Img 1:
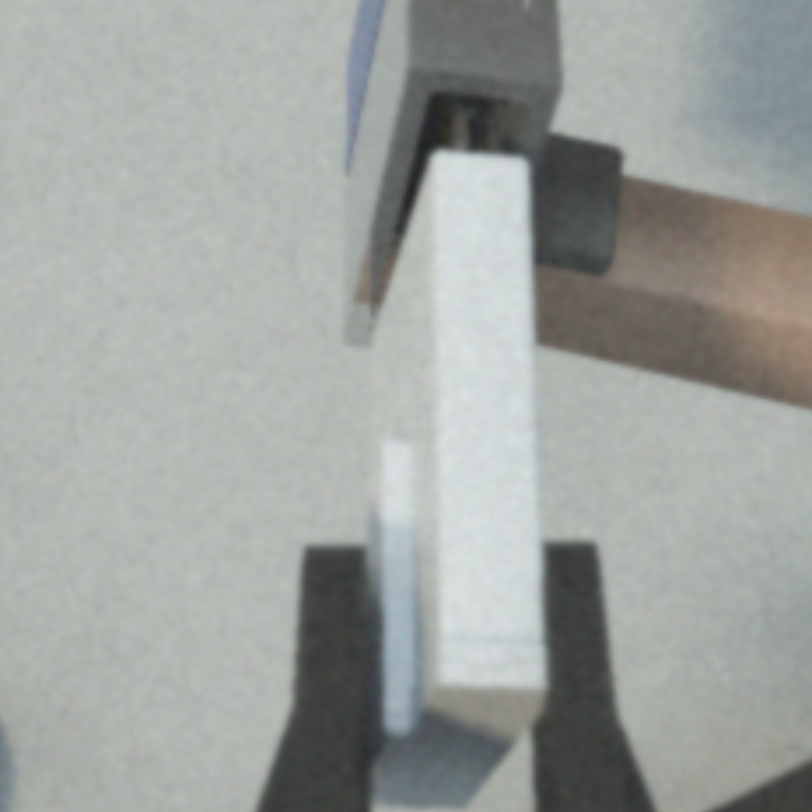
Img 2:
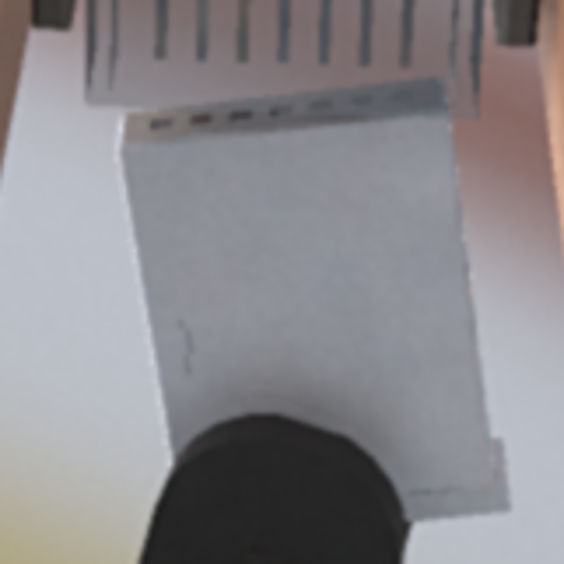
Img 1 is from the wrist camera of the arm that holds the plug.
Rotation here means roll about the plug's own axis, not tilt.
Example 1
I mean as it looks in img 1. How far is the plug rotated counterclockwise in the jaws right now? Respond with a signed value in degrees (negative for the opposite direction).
-10.7
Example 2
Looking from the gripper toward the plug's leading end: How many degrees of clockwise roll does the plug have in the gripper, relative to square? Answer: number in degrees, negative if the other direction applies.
10.7
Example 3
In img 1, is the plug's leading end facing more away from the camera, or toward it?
Away
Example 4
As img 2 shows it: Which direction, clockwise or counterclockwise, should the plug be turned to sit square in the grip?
Clockwise
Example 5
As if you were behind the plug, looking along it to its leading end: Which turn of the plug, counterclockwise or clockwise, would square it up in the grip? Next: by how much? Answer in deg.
Counterclockwise, 10.7°
